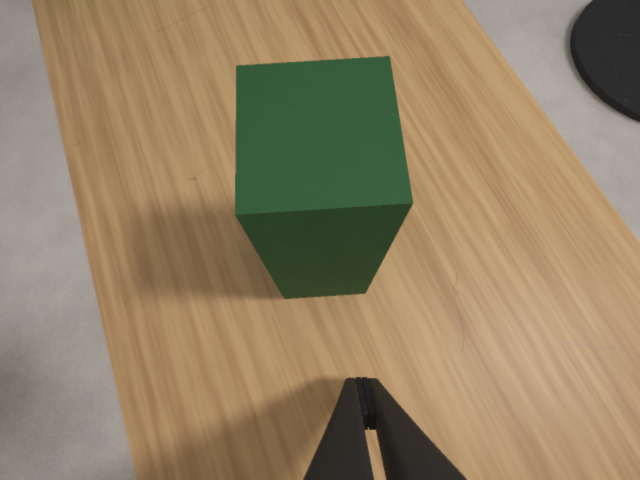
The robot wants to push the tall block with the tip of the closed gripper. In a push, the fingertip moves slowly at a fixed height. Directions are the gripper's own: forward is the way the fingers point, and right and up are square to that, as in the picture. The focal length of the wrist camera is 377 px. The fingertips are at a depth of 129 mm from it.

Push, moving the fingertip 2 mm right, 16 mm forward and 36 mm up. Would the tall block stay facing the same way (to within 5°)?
No.
